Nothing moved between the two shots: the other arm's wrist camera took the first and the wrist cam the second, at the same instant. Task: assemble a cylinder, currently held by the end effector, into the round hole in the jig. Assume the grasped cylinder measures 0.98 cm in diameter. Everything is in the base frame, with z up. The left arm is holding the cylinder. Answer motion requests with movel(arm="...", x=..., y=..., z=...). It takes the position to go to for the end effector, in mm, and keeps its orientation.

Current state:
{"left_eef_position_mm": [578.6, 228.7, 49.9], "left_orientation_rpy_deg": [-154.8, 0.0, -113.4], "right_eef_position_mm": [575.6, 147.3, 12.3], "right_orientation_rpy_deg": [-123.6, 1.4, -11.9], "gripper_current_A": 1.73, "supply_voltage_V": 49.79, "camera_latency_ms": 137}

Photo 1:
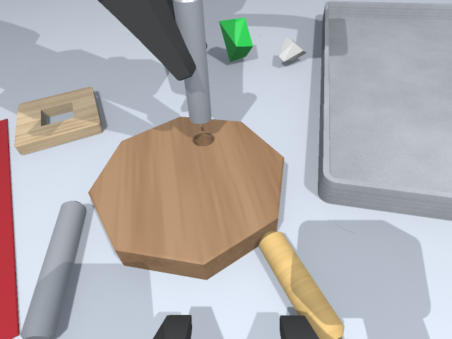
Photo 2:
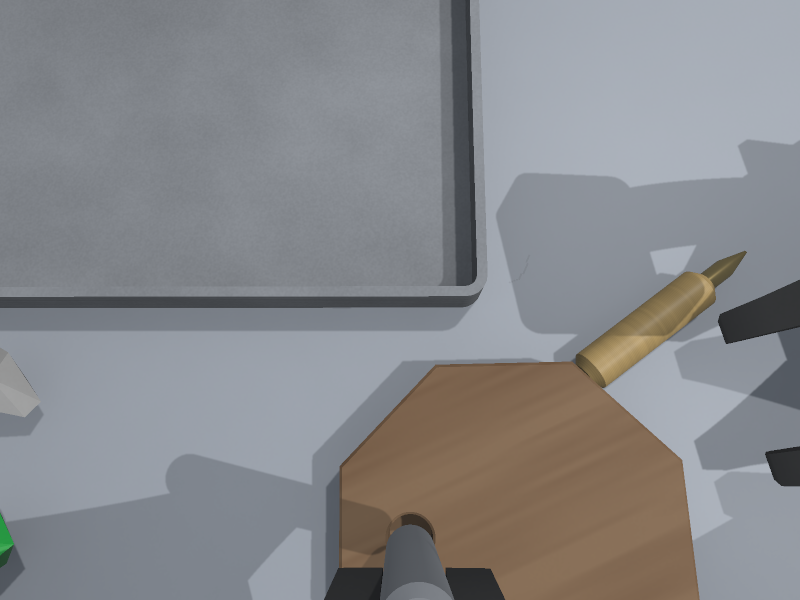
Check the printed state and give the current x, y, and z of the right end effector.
[575.6, 147.3, 12.3]

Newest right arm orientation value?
[-123.6, 1.4, -11.9]
